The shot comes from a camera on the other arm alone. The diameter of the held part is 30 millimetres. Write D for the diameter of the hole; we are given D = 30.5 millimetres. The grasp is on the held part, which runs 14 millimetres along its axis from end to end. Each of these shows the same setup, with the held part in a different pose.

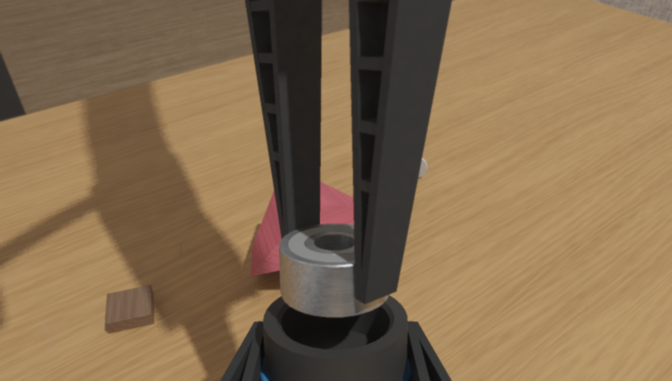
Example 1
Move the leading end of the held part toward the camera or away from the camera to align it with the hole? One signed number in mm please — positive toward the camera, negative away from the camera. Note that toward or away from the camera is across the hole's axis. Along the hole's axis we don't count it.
0
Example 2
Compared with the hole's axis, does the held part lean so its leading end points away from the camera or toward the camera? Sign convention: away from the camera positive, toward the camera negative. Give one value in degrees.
0
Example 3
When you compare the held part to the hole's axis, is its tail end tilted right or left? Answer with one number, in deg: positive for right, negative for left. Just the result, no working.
0
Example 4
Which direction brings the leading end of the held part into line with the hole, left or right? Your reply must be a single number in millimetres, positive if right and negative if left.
0
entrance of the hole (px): [335, 315]

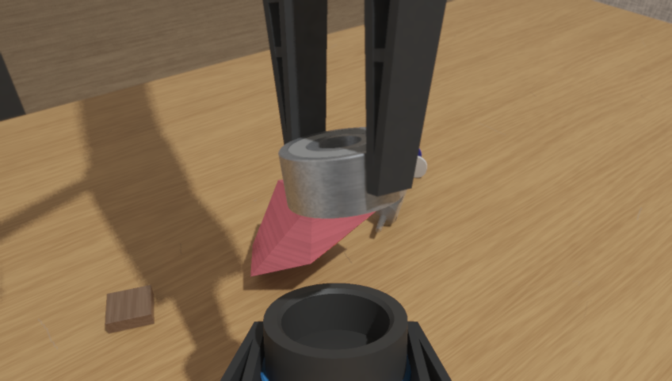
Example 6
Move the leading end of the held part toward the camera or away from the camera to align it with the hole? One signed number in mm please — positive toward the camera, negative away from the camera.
-4
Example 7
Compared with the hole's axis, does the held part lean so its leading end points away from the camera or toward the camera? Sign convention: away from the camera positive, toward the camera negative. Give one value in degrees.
+3
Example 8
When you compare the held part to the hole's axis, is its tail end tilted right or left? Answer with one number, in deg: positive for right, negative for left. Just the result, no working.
-7
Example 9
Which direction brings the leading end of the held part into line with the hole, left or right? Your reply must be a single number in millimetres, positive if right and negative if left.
-3
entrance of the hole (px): [335, 315]

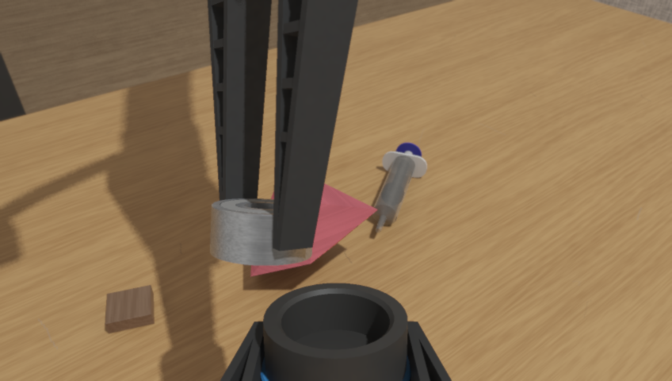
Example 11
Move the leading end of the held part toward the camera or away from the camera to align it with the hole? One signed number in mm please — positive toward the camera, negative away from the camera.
+15
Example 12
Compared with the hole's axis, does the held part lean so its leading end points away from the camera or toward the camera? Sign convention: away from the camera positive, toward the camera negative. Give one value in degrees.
-9
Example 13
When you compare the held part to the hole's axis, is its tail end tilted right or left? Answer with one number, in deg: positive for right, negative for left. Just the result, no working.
+5
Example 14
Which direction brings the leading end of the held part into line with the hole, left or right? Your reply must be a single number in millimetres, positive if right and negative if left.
+21
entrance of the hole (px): [335, 315]

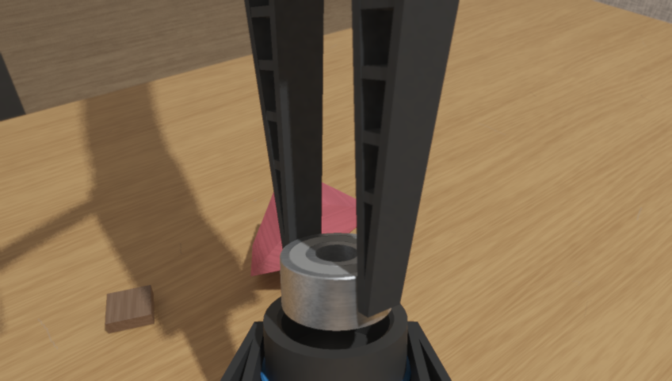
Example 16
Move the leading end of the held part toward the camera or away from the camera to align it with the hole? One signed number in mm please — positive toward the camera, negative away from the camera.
-3
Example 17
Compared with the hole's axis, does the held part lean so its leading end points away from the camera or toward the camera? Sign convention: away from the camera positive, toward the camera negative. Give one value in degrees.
0
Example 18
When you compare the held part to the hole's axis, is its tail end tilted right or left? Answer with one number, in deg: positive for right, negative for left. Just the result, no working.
0
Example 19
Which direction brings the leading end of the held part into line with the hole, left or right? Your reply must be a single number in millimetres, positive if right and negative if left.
-1
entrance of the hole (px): [335, 315]

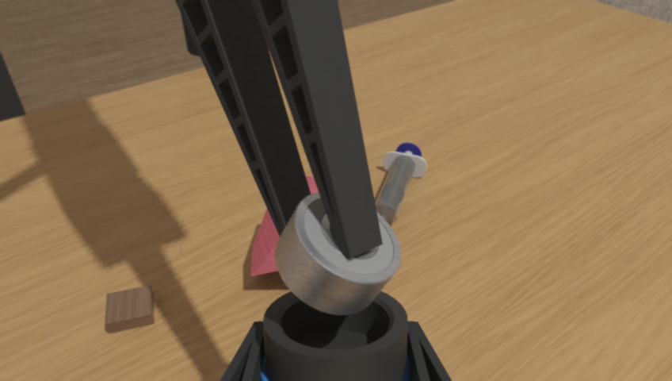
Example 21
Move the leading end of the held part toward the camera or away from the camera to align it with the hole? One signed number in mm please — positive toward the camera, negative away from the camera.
-2
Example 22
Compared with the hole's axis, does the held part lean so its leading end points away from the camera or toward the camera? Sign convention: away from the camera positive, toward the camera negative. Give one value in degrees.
+25
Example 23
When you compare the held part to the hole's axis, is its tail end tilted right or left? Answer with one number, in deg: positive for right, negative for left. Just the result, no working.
+25
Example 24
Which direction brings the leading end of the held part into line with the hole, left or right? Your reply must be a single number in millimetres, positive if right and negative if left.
+2
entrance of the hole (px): [335, 315]

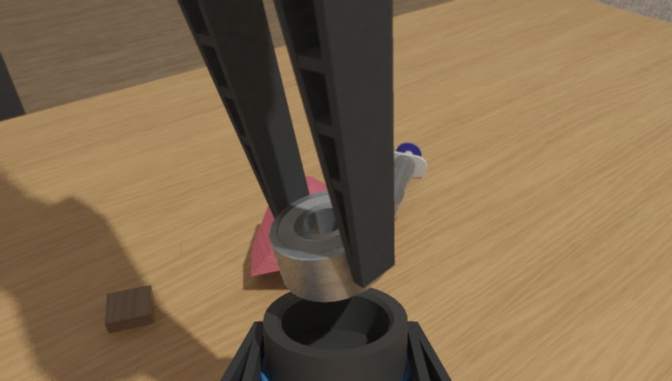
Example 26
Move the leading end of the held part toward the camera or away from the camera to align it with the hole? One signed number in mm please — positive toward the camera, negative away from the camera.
0
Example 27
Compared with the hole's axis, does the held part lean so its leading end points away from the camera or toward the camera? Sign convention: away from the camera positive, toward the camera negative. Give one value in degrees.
+16
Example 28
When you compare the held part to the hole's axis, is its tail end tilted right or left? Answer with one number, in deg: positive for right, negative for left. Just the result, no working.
-11
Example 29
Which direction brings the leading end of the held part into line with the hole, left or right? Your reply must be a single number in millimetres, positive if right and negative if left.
0
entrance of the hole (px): [335, 315]

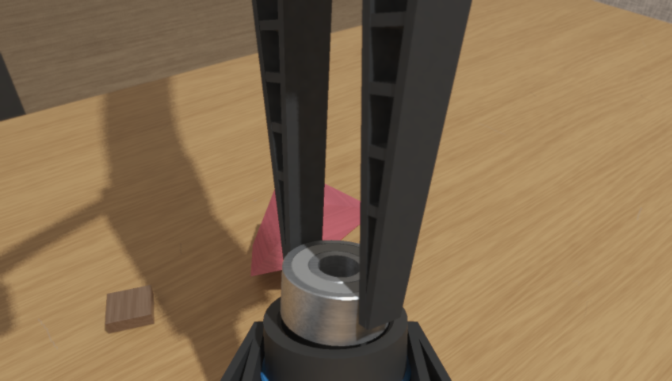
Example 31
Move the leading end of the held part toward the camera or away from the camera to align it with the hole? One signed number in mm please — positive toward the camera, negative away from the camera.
-2
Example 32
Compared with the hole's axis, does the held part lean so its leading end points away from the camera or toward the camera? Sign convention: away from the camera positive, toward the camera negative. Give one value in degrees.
+6
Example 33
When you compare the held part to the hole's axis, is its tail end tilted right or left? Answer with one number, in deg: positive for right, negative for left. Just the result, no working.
+5
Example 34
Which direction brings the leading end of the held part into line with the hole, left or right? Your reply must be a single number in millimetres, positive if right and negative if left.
0
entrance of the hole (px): [335, 315]

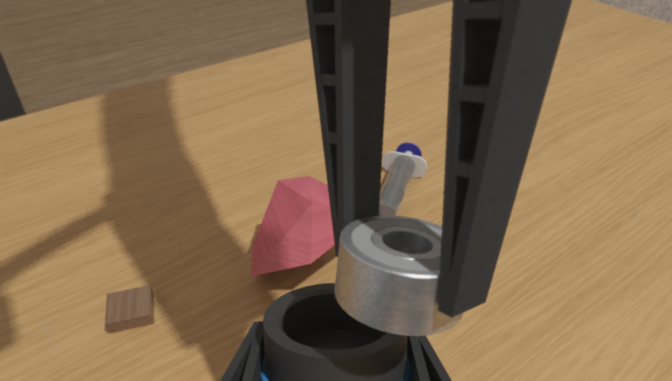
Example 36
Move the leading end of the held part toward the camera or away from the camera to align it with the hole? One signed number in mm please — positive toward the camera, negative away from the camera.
-20
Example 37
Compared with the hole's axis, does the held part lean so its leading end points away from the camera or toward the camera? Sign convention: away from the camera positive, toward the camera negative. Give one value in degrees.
+3
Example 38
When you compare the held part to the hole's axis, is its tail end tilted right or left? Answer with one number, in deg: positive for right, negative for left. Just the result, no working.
+6
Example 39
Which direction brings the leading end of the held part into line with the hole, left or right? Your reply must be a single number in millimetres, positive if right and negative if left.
-16
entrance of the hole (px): [335, 315]
